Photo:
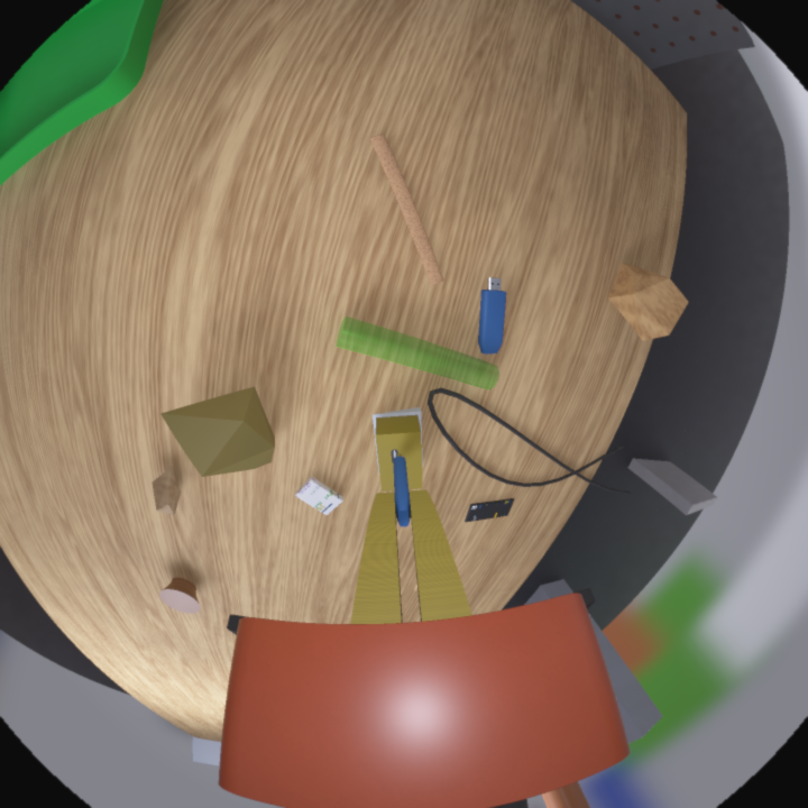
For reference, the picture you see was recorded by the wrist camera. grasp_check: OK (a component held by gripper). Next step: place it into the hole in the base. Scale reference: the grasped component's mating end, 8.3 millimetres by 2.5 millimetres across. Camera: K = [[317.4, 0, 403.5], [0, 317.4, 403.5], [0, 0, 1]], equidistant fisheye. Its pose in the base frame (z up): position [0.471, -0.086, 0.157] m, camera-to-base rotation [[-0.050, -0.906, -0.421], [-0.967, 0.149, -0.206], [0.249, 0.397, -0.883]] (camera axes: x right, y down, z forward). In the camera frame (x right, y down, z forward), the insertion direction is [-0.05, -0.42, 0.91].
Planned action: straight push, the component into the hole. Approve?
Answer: No. Move the component 2.2 mm left. Then slide it straight in.

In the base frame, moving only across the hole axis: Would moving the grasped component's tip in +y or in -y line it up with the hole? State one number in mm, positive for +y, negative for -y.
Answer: 2.2

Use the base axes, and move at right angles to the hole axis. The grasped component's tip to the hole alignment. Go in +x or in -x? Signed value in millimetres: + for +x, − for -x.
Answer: -0.1

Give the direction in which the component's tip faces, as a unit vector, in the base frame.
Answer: [0.00, -0.20, -0.98]

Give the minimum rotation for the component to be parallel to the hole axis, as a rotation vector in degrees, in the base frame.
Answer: [0, 0, 0]
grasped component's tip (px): (399, 459)
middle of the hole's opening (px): (394, 456)
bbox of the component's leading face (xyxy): [396, 453, 402, 466]
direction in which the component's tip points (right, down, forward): [-0.05, -0.42, 0.91]
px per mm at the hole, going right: 1.9
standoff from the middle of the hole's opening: 3.2 mm
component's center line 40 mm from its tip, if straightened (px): (403, 514)
